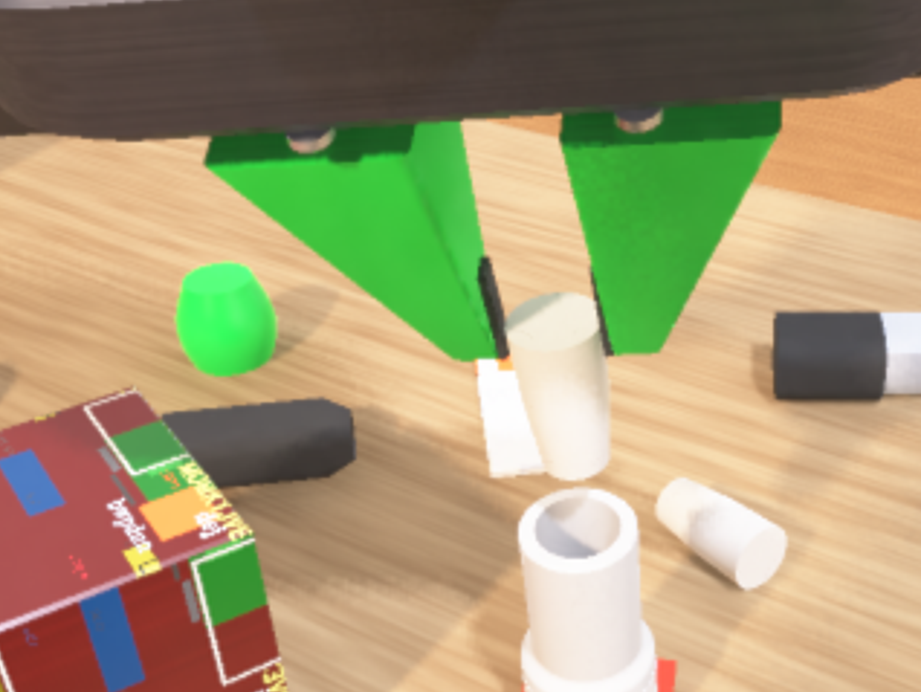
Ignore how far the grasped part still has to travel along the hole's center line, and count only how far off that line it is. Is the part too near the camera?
No

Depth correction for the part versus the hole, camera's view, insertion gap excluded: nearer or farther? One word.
nearer

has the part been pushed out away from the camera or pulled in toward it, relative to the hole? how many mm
pushed out away from the camera, 3.6 mm

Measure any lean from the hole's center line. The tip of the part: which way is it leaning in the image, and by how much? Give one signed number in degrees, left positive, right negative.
-3.8°

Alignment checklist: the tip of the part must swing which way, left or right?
left

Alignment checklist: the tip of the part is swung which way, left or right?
right
